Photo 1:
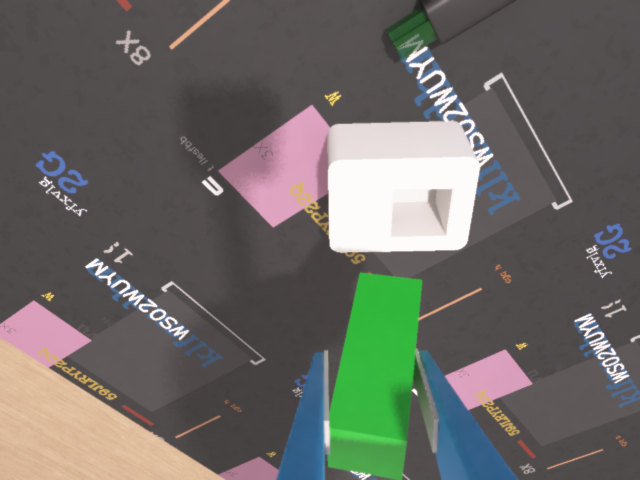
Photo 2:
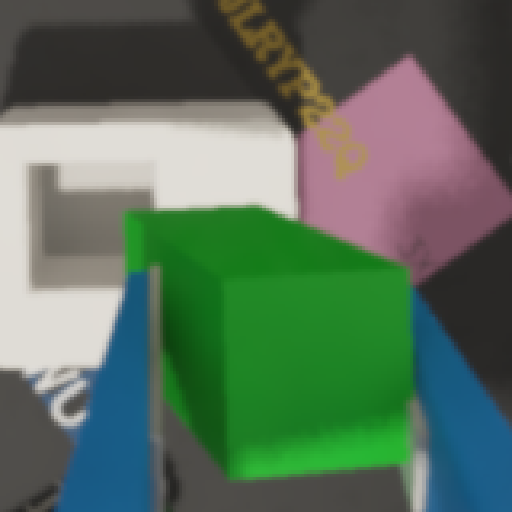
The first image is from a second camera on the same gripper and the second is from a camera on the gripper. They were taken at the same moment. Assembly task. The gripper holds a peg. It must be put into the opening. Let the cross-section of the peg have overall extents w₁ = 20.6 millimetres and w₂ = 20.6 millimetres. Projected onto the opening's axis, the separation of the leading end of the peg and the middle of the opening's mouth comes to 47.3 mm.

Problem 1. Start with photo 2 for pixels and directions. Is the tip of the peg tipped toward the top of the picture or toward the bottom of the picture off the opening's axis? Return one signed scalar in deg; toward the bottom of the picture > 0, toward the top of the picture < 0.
4
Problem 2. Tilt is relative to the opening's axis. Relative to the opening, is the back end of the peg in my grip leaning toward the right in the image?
Yes
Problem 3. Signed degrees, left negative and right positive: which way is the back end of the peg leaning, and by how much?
+12°
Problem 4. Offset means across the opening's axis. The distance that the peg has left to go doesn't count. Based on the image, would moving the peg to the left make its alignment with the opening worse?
No
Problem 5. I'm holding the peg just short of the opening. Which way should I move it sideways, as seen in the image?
Left.
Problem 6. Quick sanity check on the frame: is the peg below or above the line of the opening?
Above
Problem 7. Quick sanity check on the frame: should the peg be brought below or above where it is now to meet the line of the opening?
Below
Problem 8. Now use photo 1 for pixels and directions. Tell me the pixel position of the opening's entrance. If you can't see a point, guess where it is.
(420, 214)
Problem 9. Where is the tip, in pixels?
(389, 297)
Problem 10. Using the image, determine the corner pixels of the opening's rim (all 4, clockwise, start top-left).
(393, 191), (452, 189), (446, 236), (390, 238)
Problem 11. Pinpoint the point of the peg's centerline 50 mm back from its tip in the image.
(369, 427)
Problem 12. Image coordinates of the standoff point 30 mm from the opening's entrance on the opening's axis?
(432, 260)
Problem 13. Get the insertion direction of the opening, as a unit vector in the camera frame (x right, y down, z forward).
[0.00, -0.60, 0.80]
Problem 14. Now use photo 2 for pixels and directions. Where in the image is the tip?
(193, 276)
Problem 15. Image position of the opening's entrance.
(91, 225)
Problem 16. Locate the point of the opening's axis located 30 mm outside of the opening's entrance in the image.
(81, 263)
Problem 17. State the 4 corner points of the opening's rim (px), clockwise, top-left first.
(26, 163), (153, 161), (156, 287), (29, 290)
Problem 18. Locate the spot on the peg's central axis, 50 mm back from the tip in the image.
(297, 354)
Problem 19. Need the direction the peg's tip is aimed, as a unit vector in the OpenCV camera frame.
[-0.19, 0.03, 0.98]
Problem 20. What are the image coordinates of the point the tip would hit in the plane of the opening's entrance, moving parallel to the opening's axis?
(187, 215)
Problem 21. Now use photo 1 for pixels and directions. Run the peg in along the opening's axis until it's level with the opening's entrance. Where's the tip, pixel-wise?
(377, 218)
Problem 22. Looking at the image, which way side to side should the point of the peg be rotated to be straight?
Left
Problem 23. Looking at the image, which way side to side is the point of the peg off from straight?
Right
